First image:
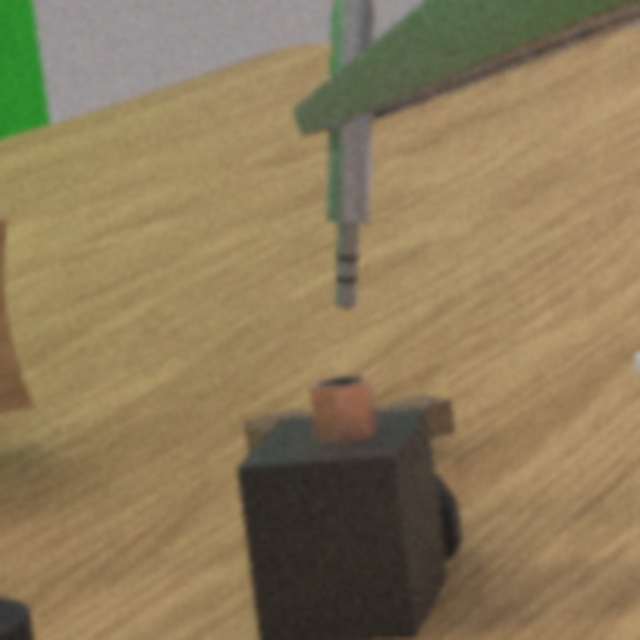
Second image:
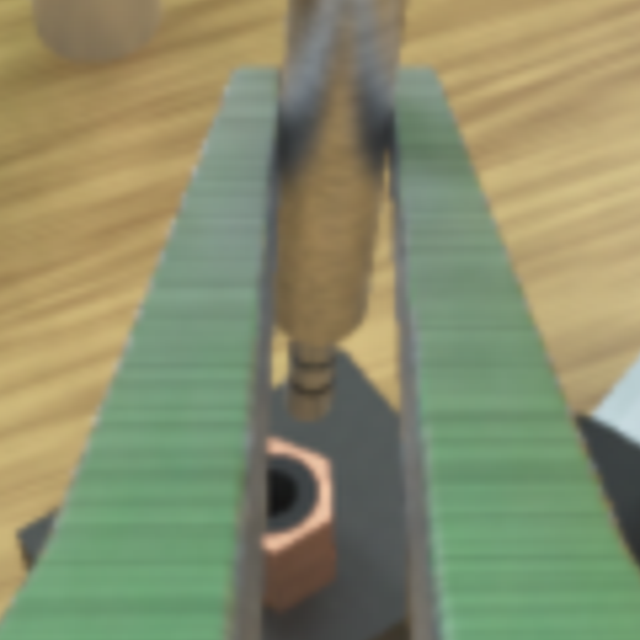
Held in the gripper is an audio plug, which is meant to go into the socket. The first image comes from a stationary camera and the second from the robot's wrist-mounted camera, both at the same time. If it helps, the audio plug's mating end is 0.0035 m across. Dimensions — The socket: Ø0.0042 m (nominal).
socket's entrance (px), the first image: (340, 382)
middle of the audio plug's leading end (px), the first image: (346, 307)
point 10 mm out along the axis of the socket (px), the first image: (332, 321)
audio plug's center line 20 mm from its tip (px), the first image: (349, 184)
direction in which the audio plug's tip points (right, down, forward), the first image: [-0.06, 0.98, 0.18]
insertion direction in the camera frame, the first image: [0.08, 0.97, 0.21]
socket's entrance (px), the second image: (272, 493)
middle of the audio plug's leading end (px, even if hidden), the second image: (308, 404)
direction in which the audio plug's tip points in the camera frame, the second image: [-0.09, 0.64, 0.76]
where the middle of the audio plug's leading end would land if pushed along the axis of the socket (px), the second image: (315, 491)
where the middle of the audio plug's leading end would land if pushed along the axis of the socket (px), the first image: (354, 377)

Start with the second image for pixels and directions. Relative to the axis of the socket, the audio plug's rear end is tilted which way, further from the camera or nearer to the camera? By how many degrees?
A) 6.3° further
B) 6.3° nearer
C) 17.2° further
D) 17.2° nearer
B

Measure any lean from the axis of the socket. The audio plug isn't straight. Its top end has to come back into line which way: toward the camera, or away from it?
away

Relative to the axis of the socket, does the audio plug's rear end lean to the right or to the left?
right

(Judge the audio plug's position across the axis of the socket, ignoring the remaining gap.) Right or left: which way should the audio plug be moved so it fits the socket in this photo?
left

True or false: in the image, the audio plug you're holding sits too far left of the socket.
False
